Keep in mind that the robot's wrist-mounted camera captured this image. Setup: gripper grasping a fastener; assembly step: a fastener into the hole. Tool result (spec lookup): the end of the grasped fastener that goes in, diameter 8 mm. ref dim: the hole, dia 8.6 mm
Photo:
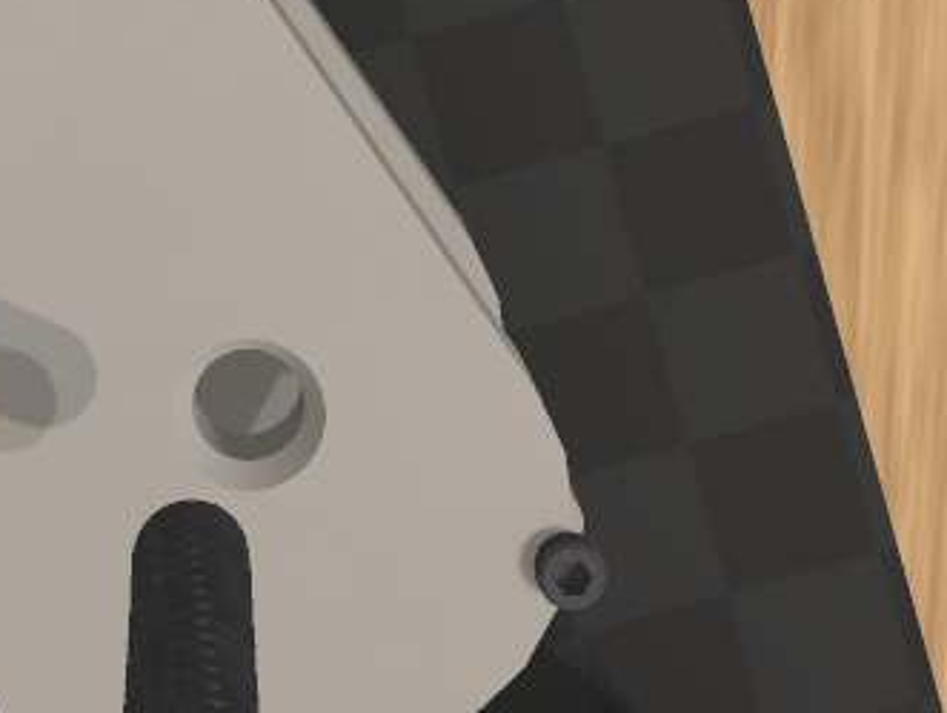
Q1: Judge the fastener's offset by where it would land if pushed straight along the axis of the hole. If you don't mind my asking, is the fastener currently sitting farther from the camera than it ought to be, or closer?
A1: farther
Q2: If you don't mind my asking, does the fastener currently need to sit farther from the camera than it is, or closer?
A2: closer
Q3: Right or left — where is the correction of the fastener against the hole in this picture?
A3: Right
